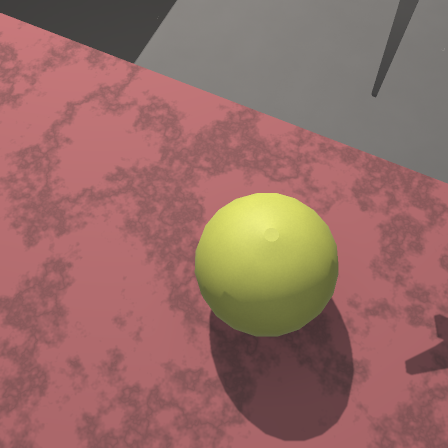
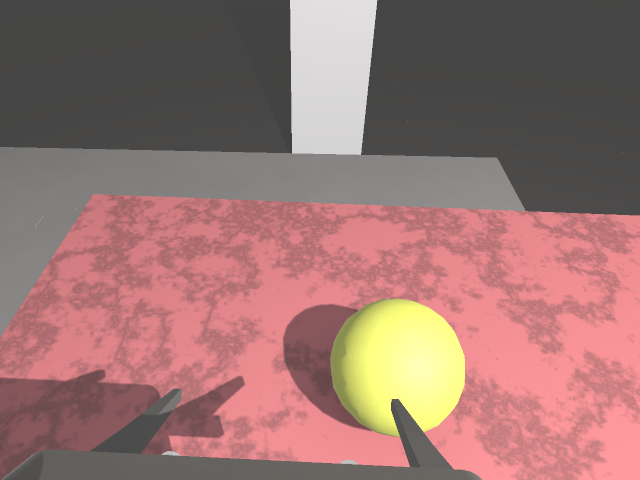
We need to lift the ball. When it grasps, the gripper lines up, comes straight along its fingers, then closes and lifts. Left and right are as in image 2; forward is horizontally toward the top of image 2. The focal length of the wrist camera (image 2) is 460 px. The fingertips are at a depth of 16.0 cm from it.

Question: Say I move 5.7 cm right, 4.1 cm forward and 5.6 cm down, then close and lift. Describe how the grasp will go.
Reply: It slips out as the fingers close.

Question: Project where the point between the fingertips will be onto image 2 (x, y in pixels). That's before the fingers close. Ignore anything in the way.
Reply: [408, 380]
